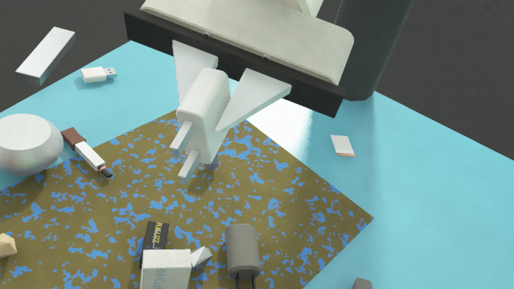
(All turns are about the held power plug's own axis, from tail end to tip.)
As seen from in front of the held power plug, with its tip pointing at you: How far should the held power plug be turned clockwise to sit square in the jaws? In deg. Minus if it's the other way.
12
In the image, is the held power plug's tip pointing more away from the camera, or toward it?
Toward
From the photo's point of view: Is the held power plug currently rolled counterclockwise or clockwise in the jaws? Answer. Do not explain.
Counterclockwise
